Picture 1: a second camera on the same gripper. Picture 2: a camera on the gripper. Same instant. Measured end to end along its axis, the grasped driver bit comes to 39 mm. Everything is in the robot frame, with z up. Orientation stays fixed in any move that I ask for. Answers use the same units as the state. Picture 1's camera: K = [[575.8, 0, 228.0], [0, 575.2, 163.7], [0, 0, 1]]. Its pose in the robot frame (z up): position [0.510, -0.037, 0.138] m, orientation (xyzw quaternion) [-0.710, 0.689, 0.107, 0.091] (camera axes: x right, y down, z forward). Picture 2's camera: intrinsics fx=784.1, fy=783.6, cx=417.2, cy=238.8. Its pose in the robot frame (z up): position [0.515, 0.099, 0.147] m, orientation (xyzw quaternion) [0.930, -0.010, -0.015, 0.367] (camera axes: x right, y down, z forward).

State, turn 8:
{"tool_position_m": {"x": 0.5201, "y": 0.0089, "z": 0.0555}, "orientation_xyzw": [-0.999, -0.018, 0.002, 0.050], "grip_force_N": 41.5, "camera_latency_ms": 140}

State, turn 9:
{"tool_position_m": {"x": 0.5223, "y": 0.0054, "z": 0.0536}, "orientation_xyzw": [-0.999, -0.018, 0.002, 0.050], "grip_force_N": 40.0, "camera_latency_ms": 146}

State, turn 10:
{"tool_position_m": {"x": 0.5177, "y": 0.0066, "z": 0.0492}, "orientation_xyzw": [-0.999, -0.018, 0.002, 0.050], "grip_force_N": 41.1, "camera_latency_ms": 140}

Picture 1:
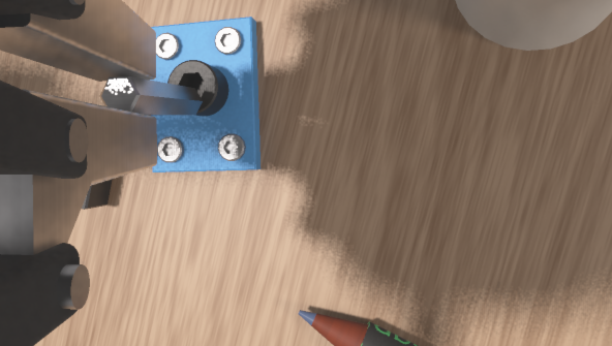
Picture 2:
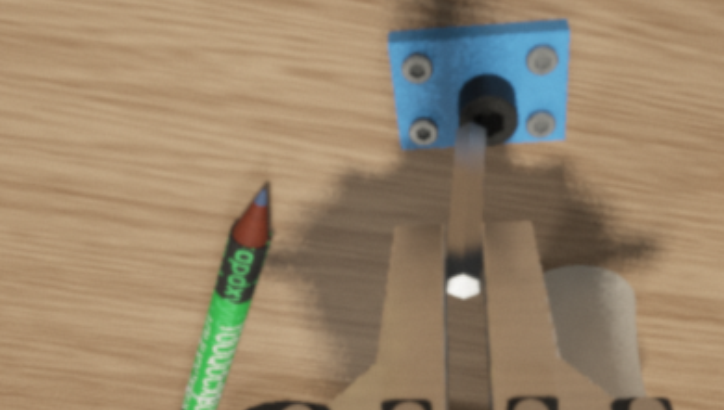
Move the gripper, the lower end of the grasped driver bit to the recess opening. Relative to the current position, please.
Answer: {"x": 0.0037, "y": 0.0004, "z": -0.0030}
